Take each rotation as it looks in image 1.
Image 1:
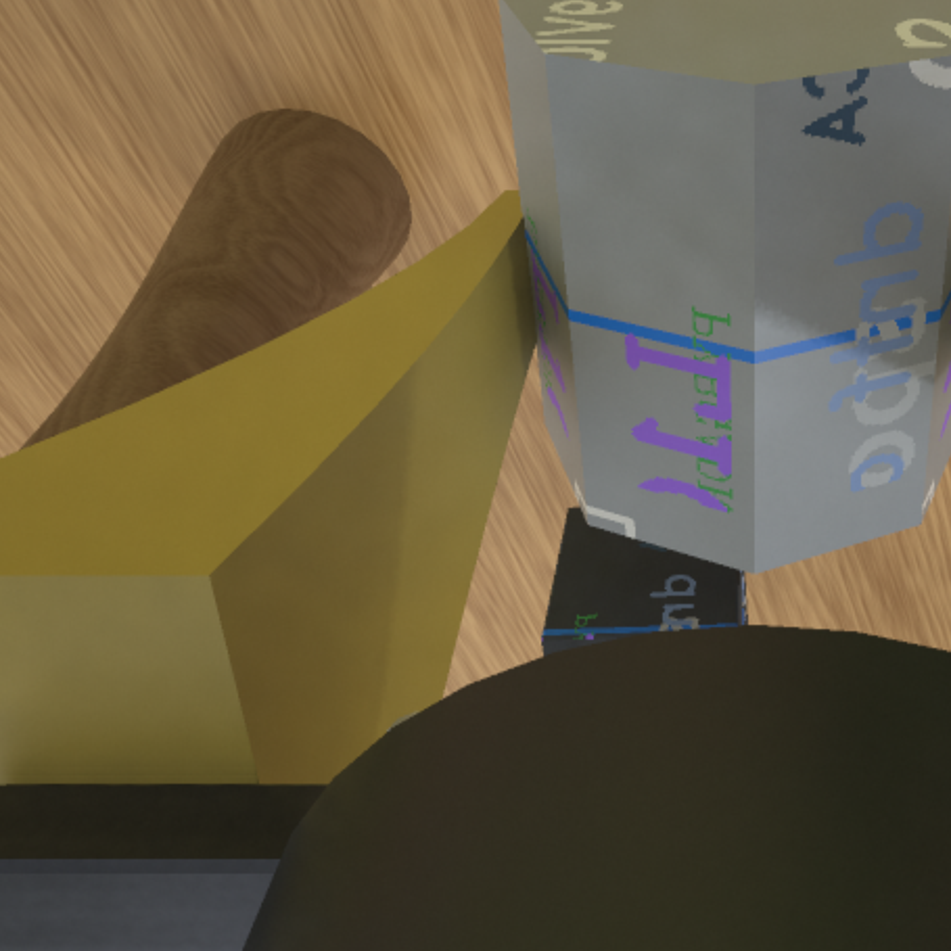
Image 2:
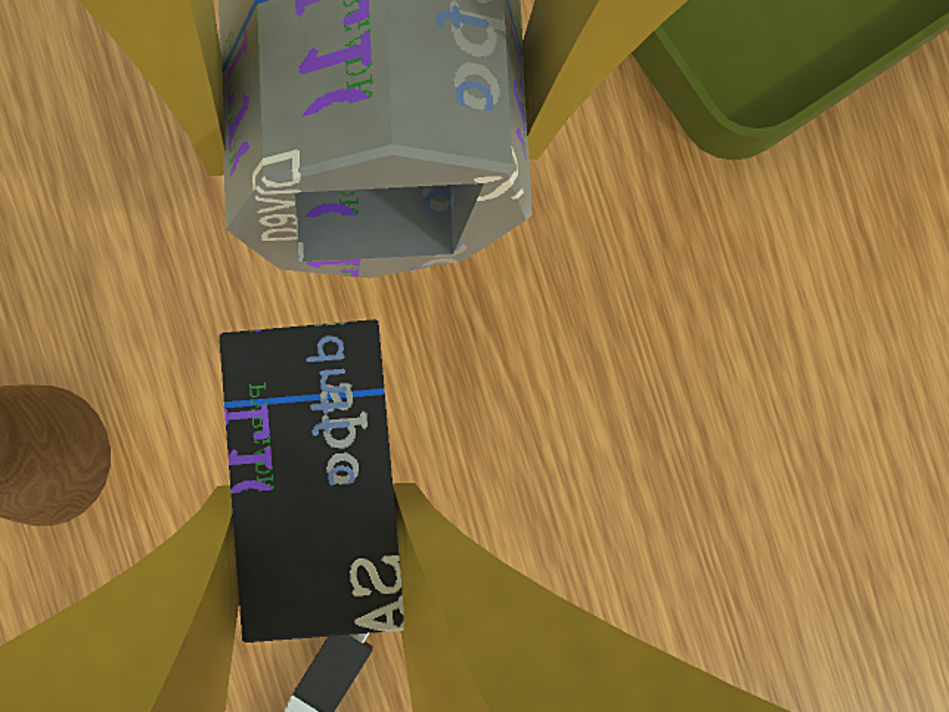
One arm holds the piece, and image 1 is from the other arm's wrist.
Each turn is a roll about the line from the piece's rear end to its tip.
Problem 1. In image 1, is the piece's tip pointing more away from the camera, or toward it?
Toward

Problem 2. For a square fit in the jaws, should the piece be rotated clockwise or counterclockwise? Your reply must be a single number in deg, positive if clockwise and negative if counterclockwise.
0
